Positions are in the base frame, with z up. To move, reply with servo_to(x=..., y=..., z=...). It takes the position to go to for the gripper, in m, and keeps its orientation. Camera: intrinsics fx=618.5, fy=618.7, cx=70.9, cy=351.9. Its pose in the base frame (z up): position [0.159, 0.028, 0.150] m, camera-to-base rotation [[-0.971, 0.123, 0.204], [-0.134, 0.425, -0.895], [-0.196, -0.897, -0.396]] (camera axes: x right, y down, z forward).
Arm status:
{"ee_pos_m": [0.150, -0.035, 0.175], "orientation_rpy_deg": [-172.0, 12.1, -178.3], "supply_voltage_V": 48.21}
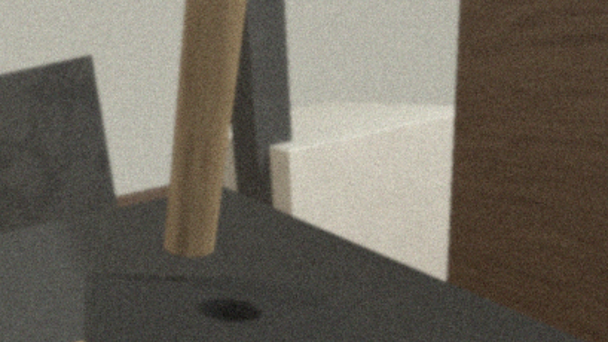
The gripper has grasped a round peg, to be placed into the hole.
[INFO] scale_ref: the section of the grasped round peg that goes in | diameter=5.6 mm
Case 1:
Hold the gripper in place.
servo_to(x=0.150, y=-0.035, z=0.175)
